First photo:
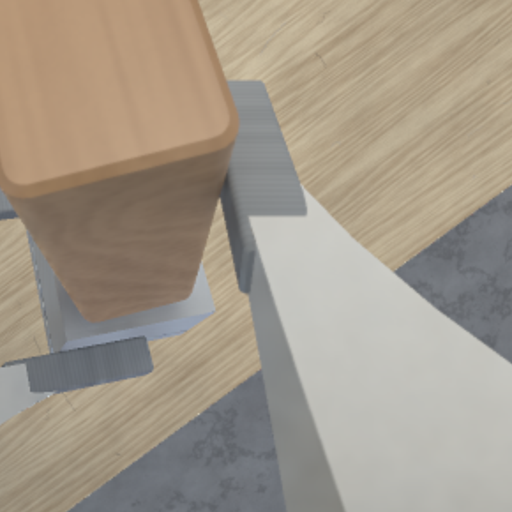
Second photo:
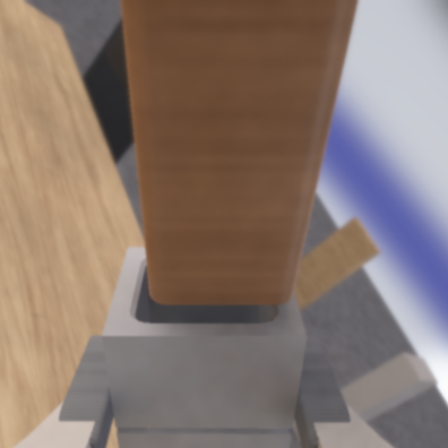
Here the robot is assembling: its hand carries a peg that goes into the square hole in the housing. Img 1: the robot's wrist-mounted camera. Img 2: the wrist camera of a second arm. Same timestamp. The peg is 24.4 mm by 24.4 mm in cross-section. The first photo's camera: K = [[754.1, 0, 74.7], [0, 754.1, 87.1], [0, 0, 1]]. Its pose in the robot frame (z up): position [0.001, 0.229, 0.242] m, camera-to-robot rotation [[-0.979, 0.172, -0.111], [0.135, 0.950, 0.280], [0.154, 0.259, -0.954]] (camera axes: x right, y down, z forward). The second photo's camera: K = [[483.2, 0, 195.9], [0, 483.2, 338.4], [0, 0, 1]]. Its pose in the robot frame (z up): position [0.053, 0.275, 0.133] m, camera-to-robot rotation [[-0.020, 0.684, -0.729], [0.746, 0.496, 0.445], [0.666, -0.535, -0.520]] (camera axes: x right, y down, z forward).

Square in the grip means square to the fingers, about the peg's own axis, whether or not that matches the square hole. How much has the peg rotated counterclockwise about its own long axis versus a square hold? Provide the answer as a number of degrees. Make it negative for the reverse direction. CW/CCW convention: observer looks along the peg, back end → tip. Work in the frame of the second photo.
13.9
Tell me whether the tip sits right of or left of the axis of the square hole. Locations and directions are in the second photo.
Right
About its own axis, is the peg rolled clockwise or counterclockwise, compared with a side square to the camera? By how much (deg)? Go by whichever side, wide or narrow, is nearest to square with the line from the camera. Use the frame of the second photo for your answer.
3.9° counterclockwise
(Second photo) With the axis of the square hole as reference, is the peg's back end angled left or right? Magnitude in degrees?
1.1° right
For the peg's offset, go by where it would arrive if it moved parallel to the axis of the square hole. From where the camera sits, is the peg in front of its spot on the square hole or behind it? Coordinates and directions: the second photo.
in front
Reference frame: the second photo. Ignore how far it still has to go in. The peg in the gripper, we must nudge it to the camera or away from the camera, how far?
Away from the camera, 2 mm.
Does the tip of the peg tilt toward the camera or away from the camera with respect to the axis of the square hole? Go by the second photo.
Away
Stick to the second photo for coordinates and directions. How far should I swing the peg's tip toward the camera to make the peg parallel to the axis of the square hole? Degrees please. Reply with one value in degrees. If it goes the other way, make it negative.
14.3
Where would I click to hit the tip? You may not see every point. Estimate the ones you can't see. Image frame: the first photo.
(125, 255)
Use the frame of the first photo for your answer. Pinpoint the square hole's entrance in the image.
(124, 249)
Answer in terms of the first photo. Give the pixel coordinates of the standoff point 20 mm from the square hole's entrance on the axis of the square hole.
(144, 221)
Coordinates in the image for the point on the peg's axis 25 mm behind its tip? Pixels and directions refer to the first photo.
(121, 227)
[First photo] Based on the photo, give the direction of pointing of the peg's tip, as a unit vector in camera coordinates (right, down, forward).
[0.09, 0.41, 0.91]
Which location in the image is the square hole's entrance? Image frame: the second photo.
(204, 284)
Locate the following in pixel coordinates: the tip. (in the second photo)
(219, 260)
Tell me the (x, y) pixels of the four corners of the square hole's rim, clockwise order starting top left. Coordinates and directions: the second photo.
(146, 256), (262, 256), (276, 320), (132, 320)
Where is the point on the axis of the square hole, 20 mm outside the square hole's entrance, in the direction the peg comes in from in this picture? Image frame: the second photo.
(204, 181)
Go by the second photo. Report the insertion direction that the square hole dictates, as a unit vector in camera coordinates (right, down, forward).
[0.01, 0.81, 0.59]
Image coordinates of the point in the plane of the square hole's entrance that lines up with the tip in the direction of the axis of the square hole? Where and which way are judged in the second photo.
(218, 289)
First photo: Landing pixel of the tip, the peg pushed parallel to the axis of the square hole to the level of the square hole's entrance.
(120, 262)
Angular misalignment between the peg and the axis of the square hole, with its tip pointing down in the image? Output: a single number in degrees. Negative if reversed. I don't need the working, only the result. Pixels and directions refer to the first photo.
-3.8
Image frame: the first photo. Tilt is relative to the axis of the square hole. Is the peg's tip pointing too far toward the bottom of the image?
No
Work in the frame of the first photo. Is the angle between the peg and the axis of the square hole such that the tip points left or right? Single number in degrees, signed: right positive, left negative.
13.7
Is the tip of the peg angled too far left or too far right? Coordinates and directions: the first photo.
Too far right
